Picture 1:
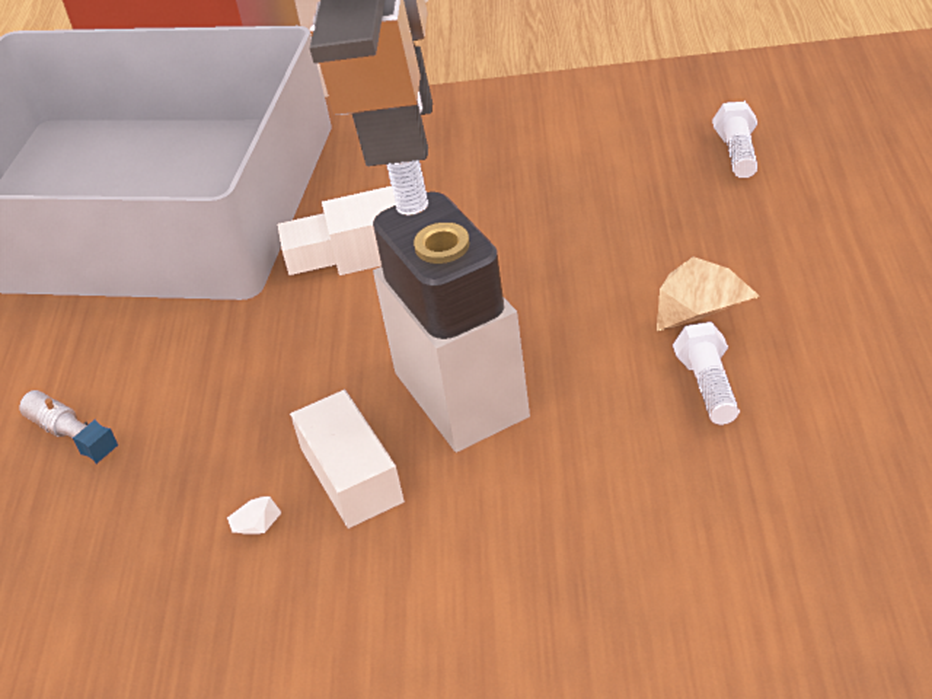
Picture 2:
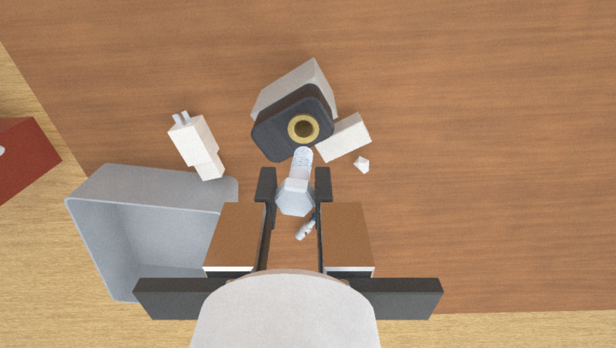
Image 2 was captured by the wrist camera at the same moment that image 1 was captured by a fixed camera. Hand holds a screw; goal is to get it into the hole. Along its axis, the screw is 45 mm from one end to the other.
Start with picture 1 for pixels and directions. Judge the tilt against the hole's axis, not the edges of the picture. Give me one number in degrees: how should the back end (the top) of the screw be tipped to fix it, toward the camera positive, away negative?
+6°

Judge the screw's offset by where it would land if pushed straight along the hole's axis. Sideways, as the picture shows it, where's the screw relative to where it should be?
Too far left

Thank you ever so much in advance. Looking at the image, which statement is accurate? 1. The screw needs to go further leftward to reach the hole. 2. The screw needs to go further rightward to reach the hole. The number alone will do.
2

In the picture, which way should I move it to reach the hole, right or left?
right
